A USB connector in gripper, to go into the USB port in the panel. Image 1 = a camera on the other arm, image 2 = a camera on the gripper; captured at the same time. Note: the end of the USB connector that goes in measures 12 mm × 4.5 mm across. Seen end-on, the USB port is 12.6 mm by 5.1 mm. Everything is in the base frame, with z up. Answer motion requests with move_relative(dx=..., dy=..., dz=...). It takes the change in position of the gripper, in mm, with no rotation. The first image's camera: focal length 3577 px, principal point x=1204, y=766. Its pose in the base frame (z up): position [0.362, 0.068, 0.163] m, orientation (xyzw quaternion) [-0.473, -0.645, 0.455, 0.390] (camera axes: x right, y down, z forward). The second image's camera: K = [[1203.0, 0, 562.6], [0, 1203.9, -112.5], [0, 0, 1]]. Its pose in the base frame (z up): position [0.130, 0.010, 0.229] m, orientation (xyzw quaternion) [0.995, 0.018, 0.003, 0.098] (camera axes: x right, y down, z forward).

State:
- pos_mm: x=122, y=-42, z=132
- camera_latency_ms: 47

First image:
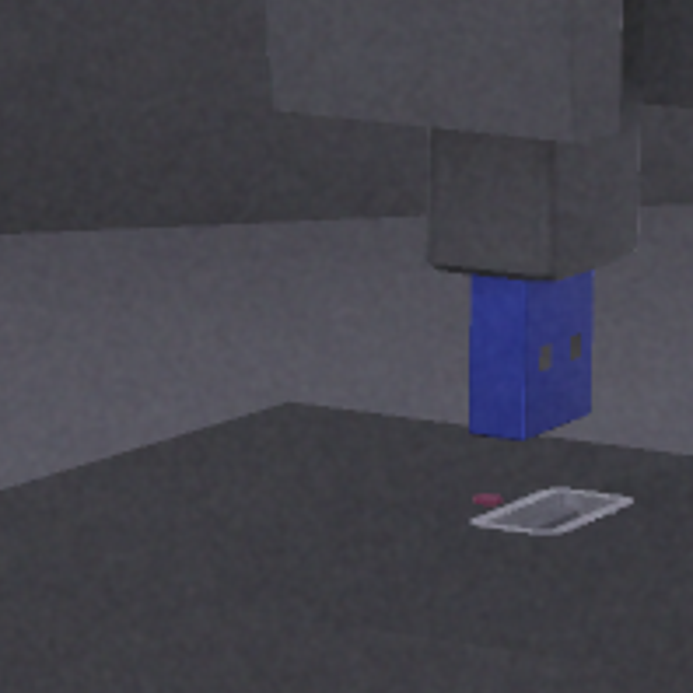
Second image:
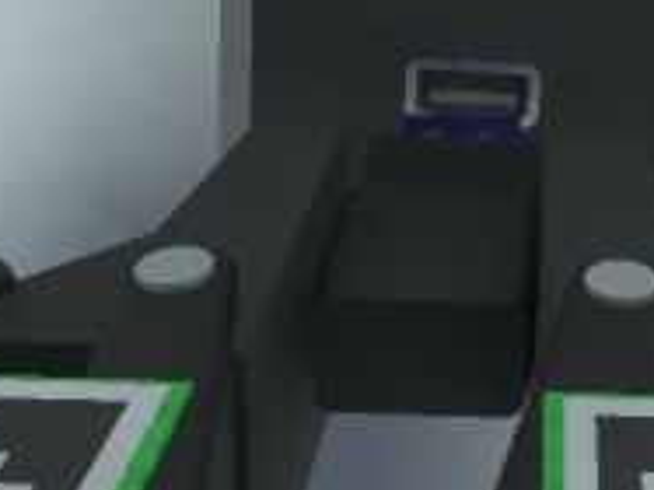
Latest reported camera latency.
47 ms

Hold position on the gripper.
move_relative(dx=0, dy=0, dz=0)

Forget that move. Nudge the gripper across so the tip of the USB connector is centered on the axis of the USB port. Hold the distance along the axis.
move_relative(dx=0, dy=2, dz=0)
